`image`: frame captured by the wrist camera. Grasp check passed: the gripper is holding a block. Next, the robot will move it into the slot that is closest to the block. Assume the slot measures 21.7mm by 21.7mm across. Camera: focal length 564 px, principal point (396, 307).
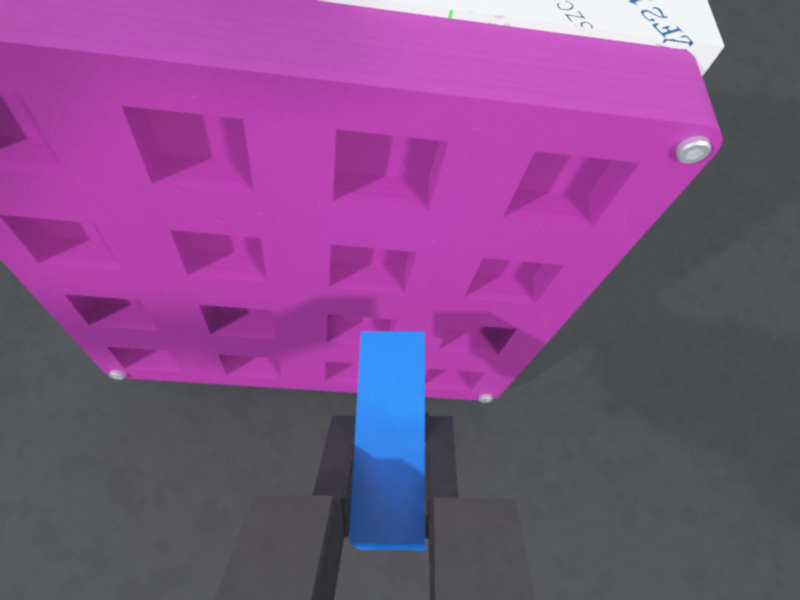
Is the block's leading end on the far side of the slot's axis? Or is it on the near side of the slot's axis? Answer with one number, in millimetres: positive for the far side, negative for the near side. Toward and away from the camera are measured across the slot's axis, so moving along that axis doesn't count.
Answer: +11
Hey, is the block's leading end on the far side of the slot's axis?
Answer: Yes
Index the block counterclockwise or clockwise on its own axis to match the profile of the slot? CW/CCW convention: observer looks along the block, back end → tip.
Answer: Clockwise
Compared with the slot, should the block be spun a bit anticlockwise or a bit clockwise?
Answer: clockwise
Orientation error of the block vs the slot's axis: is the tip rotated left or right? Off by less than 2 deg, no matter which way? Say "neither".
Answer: neither
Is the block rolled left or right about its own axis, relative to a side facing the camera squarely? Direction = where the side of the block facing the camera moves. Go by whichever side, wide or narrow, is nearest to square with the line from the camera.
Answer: Left
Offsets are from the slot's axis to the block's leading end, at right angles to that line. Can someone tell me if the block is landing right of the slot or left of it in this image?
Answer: It's landing right of it.
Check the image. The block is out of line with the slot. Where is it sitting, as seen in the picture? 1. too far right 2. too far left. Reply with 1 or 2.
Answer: 1
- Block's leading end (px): (394, 344)
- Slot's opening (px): (370, 270)
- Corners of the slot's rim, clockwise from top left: (330, 244), (416, 252), (404, 293), (328, 287)
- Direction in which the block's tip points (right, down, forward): [0.02, -0.88, 0.47]
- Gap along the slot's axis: 17 mm
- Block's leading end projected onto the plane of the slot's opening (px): (395, 290)
